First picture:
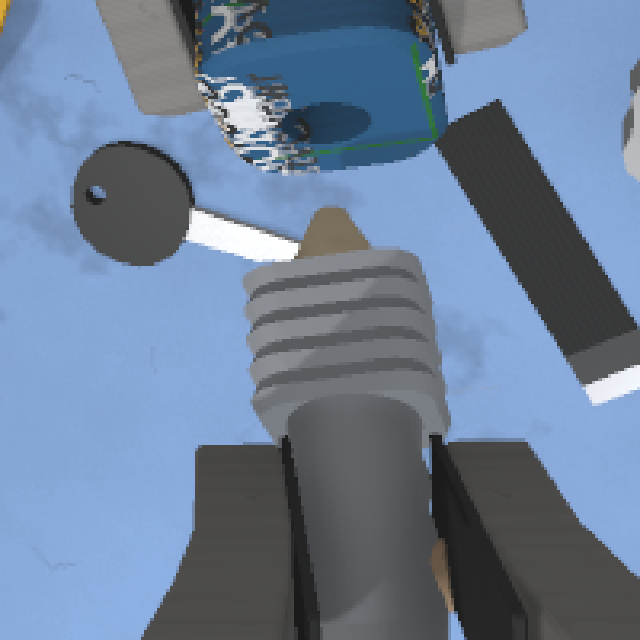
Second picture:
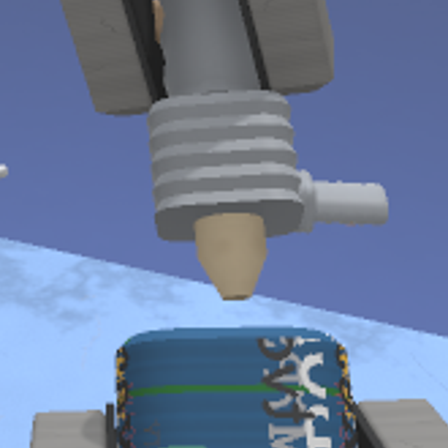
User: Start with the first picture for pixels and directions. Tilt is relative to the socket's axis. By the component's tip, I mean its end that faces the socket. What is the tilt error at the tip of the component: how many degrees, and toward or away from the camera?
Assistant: 3° away from the camera

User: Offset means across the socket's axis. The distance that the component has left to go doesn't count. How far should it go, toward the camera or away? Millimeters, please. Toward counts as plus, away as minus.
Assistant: +4.6 mm

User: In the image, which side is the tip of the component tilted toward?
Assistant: Left

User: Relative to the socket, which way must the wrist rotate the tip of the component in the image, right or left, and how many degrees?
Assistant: Right, 2 degrees
